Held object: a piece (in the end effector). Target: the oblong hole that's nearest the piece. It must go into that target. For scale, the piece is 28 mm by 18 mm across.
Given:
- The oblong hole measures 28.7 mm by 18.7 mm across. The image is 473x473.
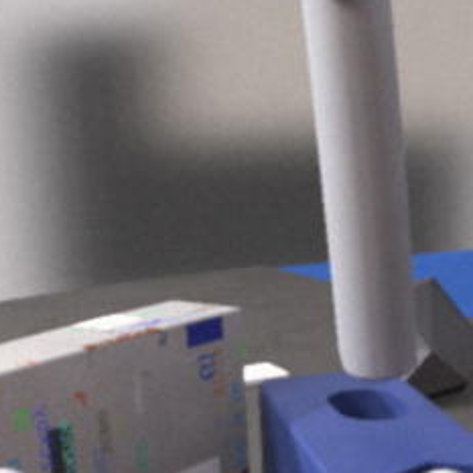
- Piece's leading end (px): [377, 358]
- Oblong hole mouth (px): [367, 404]
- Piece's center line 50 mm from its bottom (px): [361, 158]
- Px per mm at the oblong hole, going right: 3.9
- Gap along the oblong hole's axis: 14 mm
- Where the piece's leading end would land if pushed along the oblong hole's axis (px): [378, 414]
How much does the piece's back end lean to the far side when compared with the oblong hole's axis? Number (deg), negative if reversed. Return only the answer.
-10.2
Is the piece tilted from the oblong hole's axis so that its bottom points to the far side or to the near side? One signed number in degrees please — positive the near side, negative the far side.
-10.2
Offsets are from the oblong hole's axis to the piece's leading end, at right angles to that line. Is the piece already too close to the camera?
Yes
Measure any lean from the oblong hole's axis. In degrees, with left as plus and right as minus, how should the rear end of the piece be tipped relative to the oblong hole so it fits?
-3.5°
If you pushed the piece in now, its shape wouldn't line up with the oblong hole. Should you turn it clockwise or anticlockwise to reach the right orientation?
Turn it anticlockwise.
